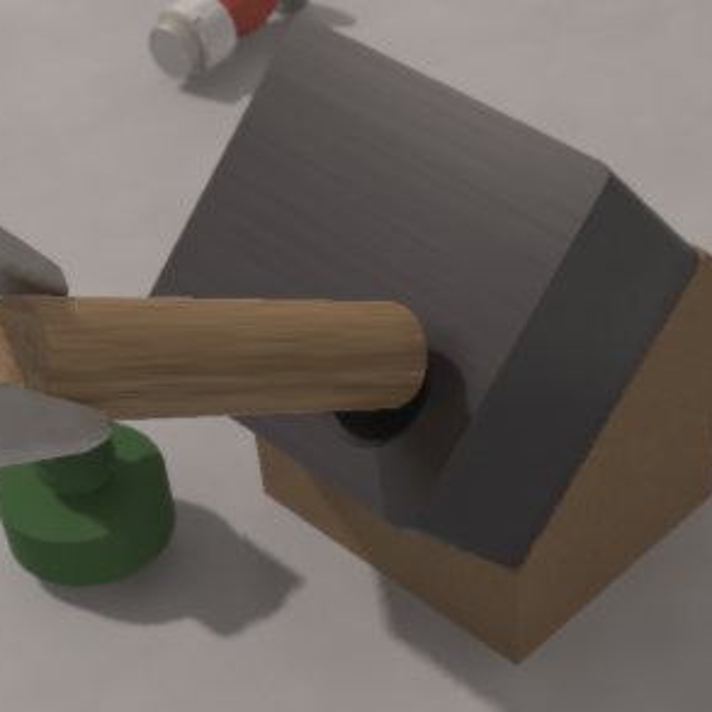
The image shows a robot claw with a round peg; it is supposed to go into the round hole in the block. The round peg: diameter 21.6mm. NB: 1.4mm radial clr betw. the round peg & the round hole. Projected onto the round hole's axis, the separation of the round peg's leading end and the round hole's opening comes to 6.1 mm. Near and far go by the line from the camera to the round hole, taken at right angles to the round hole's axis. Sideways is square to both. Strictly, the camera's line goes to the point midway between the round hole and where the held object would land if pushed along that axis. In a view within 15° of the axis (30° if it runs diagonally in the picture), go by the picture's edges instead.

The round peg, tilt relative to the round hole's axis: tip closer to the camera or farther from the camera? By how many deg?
closer, 7 degrees
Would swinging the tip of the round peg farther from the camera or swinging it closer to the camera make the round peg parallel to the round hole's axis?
farther
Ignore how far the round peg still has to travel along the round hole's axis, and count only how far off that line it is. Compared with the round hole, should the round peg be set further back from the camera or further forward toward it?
Further back
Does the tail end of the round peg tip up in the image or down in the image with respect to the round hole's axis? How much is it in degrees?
down, 20 degrees
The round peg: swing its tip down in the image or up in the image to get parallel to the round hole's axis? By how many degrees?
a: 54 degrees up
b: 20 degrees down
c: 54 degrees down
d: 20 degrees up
b
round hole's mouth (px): (374, 382)
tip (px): (389, 355)
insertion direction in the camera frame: [0.47, 0.09, 0.88]
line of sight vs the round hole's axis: 34 degrees
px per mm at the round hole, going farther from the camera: 3.9
